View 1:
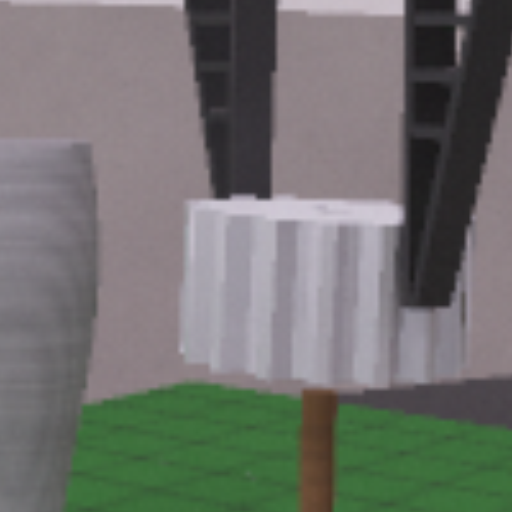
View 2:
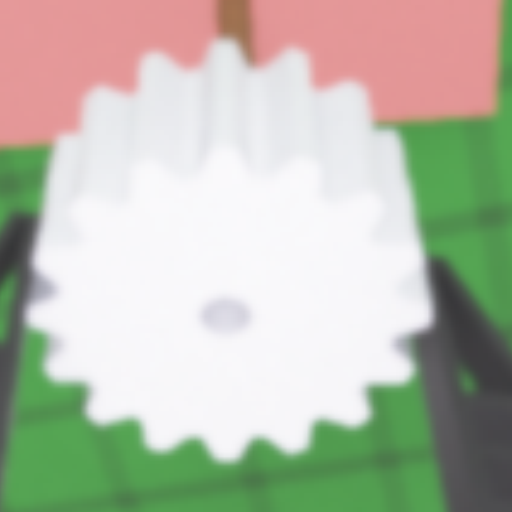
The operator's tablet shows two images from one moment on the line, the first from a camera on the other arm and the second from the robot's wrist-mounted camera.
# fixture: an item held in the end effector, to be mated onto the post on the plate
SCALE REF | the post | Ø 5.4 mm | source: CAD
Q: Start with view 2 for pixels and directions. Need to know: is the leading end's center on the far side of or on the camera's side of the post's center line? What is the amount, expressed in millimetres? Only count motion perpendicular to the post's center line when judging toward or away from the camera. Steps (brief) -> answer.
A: View 2: leading end at (224, 198), post at (241, 183)
View 1: leading end at (323, 359), post at (319, 391)
Let g be the gap along the axis, d the offset away from view 2's camera, and s the offset to the right in view 2
s ≈ -2.1 mm
In view 2 it looks 1.7 mm out along the axis: 0.55 g + 0.84 d + 0.01 s = 1.7
In view 1 it looks 4.8 mm out along the axis: 0.98 g + 0.13 d + 0.13 s = 4.8
Solving: g = 5.4 mm, d = -1.5 mm
Final answer: 1.5 mm to the camera's side
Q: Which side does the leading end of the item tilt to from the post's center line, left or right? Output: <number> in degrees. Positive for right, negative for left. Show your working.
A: Leading end at (224, 198)
20 mm back along its center line: (225, 303)
If it were straight, that would be at (227, 300)
The difference has a component of 2.2 px left
At about 9.32 px/mm, that's 2.2 / 9.32 = 0.2 mm
Its rear end leans asin(0.2 / 20) = 1° that way, so its leading end points right
Final answer: +1
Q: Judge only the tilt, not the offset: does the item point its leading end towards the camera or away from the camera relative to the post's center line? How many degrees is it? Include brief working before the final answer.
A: Leading end at (224, 198)
20 mm back along its center line: (225, 303)
If it were straight, that would be at (227, 300)
The difference has a component of 2.9 px away from the camera
At about 7.31 px/mm, that's 2.9 / 7.31 = 0.4 mm
Its rear end leans asin(0.4 / 20) = 1° that way, so its leading end points towards the camera
Final answer: 1° towards
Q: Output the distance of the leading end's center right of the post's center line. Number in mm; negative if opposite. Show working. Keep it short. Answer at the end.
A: Leading end at (224, 198), post at (241, 183)
Gap along the axis ≈ 5.3 mm
Pushed straight on, it lands at (224, 174)
Its miss has a component of 17.2 px left
Scale that way ≈ 8.22 px/mm
Offset = 17.2 / 8.22 = 2.1 mm
Final answer: -2.1
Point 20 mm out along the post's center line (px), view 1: (323, 259)
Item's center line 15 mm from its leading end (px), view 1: (329, 259)
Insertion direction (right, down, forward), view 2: [0.09, -0.58, 0.81]
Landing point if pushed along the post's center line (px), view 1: (322, 394)
